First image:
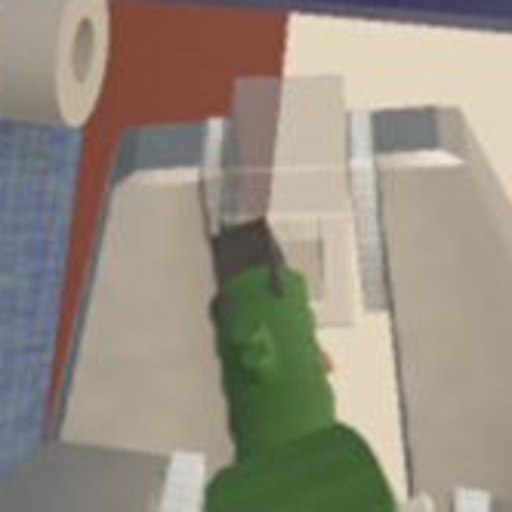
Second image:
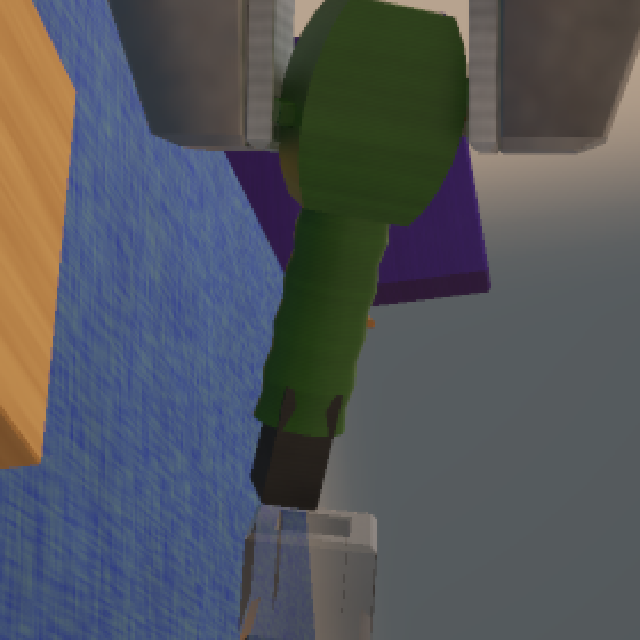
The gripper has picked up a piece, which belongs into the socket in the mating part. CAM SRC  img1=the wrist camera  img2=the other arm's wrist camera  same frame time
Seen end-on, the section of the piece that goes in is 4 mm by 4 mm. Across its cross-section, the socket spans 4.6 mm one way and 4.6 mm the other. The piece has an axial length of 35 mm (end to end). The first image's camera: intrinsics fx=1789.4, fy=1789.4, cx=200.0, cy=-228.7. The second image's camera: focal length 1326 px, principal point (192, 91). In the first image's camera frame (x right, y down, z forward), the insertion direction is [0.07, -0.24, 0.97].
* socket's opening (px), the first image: (286, 274)
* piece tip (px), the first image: (247, 247)
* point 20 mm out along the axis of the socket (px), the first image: (278, 454)
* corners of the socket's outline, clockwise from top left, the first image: (250, 244), (318, 241), (322, 304), (254, 306)
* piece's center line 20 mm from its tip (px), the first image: (291, 463)
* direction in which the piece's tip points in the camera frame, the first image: [-0.10, -0.35, 0.93]
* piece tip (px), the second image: (282, 495)
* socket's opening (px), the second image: (314, 522)
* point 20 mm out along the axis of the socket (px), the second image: (332, 229)
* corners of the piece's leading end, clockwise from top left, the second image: (249, 479), (303, 486), (316, 512), (260, 504)
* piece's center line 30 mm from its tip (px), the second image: (375, 81)
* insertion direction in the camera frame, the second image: [-0.07, 1.00, -0.04]
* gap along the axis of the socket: 1 mm
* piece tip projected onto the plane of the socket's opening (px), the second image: (281, 509)
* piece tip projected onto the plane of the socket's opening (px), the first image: (247, 240)
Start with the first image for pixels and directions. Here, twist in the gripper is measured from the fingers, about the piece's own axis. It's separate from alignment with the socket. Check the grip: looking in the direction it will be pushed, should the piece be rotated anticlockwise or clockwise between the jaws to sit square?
It should be rotated clockwise between the jaws.
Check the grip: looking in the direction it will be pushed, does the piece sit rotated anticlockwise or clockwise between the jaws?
It sits rotated anticlockwise between the jaws.
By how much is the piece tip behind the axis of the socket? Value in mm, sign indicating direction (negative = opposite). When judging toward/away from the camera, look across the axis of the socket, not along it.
-2
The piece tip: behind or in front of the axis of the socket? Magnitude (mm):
in front, 2 mm
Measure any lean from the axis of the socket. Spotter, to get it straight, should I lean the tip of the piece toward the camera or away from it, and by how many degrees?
Away from the camera, 7°
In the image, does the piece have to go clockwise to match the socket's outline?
Yes.
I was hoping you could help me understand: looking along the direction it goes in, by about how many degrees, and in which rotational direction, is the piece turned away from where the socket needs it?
18° counterclockwise
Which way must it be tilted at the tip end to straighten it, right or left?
right
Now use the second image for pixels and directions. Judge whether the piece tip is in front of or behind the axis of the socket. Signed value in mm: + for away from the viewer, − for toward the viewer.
+3
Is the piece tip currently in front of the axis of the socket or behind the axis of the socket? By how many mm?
behind, 3 mm
